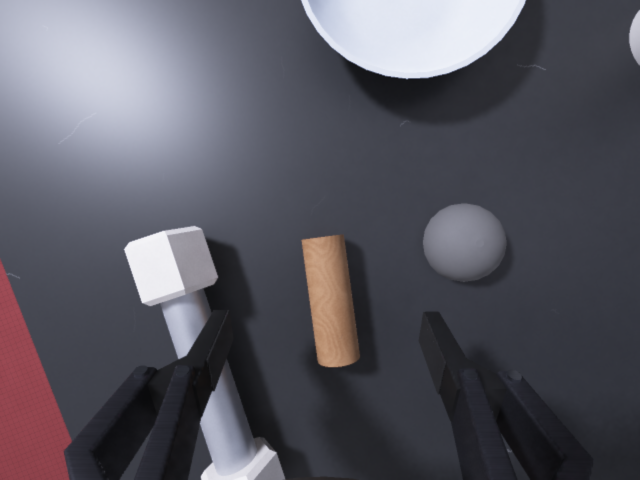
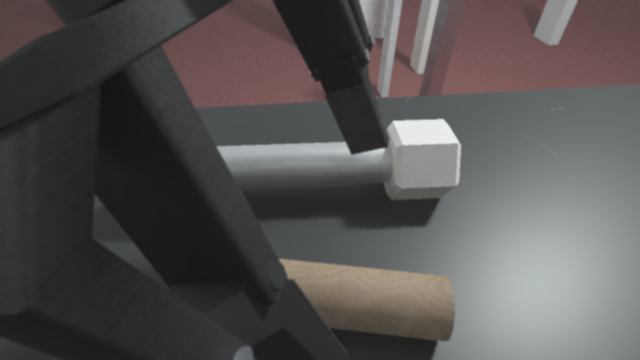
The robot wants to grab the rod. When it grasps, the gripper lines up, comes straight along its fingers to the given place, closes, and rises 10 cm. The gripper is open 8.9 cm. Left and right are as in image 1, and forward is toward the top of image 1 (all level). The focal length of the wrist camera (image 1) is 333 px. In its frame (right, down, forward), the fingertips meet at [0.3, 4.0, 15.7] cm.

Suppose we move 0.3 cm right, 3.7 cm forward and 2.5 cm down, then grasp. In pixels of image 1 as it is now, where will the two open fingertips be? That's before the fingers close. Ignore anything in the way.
[250, 245] and [414, 246]

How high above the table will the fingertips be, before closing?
2.8 cm

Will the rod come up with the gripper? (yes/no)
no

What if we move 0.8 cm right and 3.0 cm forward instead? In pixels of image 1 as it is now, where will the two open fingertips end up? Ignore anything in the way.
[248, 261] and [437, 263]
